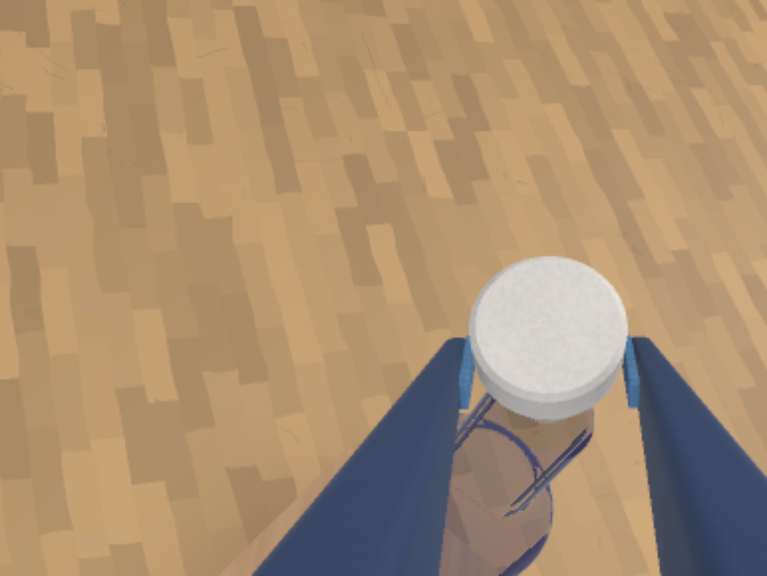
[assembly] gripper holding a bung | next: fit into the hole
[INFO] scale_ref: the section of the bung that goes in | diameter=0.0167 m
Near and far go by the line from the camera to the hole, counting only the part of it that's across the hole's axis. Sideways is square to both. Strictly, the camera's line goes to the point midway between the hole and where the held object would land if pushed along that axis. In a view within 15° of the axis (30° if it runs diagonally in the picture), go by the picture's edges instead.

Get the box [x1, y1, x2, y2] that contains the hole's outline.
[498, 367, 588, 452]
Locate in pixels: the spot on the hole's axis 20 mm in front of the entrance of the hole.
(591, 354)
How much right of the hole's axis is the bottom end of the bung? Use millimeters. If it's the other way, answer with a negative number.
-1.9
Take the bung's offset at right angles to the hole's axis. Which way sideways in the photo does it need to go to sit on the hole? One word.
right
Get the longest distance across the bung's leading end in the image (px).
76
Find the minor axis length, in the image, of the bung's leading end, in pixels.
70
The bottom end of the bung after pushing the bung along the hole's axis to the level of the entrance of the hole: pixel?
(529, 409)
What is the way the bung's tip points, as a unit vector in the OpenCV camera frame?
[0.01, 0.55, 0.84]
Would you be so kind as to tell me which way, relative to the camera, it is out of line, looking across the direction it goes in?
Toward the camera
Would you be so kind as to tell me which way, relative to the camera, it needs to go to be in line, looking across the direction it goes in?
Away from the camera
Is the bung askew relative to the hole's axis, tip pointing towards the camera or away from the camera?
Away
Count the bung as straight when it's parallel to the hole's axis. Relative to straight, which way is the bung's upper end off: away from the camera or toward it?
Its upper end is off toward the camera.
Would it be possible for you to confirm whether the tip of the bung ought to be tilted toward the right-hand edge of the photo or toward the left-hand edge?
It ought to be tilted toward the left-hand edge.
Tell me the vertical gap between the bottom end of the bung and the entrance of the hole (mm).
8.8
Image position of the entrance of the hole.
(544, 409)
